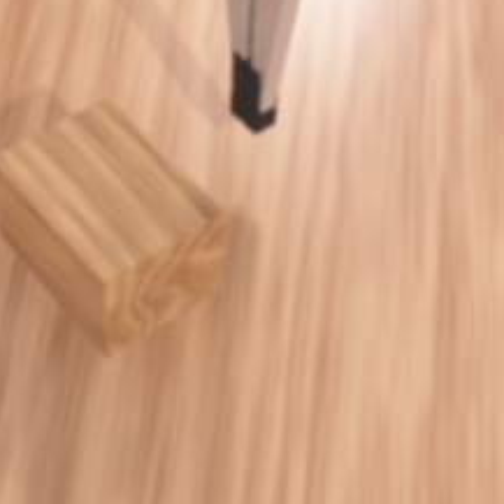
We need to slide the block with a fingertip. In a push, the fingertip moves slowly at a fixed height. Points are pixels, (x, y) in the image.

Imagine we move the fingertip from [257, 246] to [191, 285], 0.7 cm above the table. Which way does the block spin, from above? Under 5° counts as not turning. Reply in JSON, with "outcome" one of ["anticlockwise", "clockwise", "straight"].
{"outcome": "clockwise"}
